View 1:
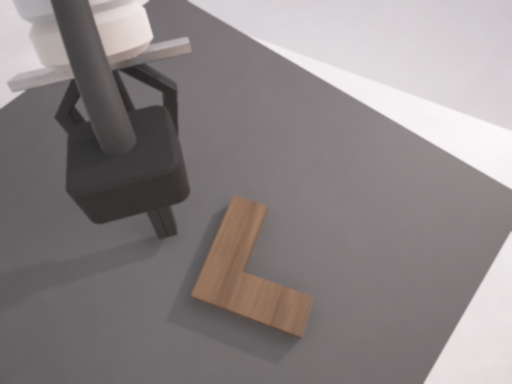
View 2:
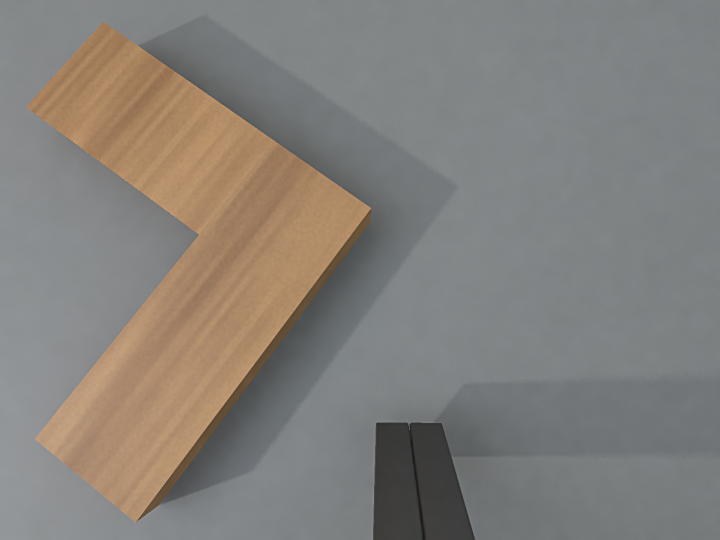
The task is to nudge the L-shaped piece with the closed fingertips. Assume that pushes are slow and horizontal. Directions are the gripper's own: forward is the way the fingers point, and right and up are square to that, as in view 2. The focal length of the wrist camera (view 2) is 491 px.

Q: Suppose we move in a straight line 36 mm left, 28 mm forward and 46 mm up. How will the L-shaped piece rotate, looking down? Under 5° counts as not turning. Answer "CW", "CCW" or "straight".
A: CCW

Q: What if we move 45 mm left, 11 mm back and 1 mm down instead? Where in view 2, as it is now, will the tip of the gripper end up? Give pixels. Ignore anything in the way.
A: [174, 491]

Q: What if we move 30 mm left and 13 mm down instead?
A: [270, 494]
